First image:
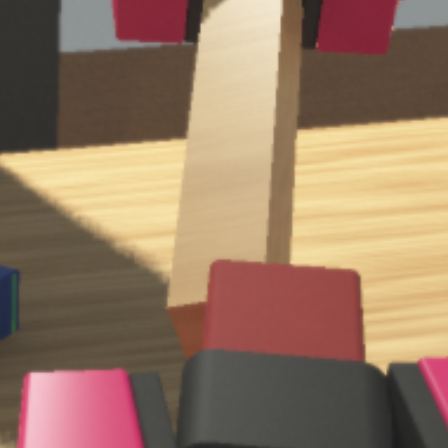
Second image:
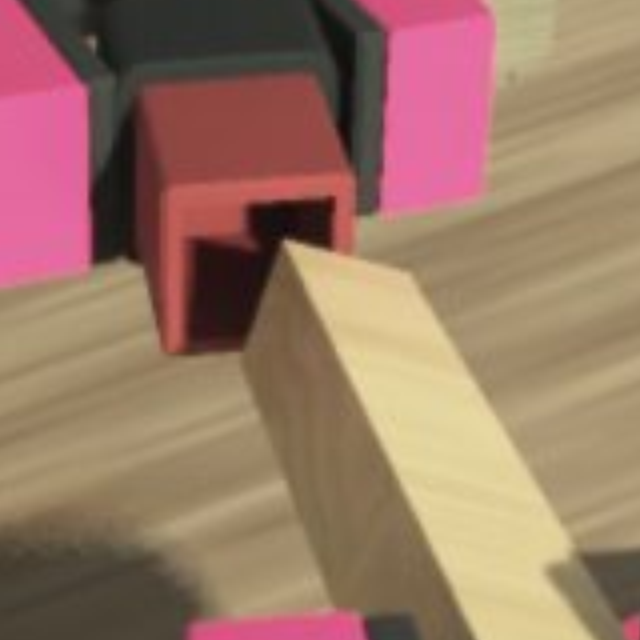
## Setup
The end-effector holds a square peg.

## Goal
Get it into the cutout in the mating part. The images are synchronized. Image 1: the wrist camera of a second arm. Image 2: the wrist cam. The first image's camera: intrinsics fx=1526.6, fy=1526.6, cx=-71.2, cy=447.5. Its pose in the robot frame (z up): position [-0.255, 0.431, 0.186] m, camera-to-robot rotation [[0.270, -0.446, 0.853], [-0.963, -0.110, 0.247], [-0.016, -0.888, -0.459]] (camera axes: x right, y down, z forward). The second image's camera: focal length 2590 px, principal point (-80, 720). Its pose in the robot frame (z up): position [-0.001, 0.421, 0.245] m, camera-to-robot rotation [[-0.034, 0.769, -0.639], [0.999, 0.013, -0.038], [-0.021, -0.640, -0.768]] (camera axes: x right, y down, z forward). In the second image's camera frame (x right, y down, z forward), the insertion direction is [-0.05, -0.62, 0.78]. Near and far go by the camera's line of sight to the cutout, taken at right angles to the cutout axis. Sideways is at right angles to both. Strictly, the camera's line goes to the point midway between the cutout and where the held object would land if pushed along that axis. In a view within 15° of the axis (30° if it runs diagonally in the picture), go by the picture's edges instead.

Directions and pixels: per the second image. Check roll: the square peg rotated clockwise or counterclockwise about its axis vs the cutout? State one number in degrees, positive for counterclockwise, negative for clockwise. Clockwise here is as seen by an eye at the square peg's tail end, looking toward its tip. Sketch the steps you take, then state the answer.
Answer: Across its tip, its midline runs from (261, 301) to (385, 334)
Matched to the cutout, that would run from (257, 323) to (389, 313)
So it's rolled about 19° clockwise
So: -19
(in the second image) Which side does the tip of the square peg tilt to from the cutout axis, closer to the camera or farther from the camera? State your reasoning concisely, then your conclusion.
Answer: Tip at (323, 318)
30 mm back along its center line: (412, 501)
If it were straight, that would be at (414, 587)
The difference has a component of 76.5 px closer to the camera
At about 14.61 px/mm, that's 76.5 / 14.61 = 5.2 mm
Its tail end leans asin(5.2 / 30) = 10° that way, so its tip points farther from the camera
So: farther
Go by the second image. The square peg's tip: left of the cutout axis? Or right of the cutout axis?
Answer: right
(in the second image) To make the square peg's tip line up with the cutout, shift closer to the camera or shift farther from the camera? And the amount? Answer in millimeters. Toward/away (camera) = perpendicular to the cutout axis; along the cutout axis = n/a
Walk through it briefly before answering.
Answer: The second image: tip at (323, 318), cutout at (257, 270)
The first image: tip at (226, 334), cutout at (277, 322)
Let g be the gap along the axis, d the offset away from the second image's camera, and s the offset to the right in the second image
s ≈ 3.1 mm
In the second image it looks 4.2 mm out along the axis: 0.5 g + 0.87 d - 0.02 s = 4.2
In the first image it looks -1.0 mm out along the axis: 0.56 g - 0.76 d + 0.32 s = -1.0
Solving: g = 1.7 mm, d = 3.9 mm
So: 3.9 mm closer
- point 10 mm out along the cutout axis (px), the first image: (277, 260)
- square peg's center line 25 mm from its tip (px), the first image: (241, 155)
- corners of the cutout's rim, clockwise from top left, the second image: (182, 207), (335, 196), (329, 330), (182, 341)
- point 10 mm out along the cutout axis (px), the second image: (281, 348)
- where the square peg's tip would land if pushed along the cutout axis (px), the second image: (319, 304)
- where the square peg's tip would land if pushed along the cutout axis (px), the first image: (226, 345)
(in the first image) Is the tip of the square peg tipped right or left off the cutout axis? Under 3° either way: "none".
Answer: none
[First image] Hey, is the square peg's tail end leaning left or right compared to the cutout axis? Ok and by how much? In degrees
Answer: 1° right
